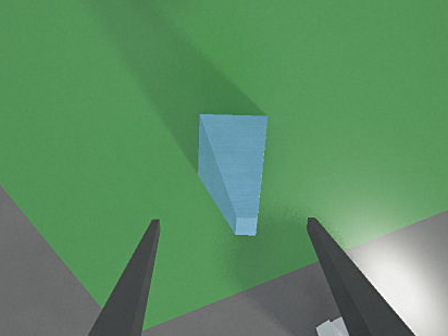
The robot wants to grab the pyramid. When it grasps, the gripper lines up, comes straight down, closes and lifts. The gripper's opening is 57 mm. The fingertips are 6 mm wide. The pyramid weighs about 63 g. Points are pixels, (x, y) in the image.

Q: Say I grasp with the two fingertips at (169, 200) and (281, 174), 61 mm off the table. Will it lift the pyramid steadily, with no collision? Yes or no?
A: Yes
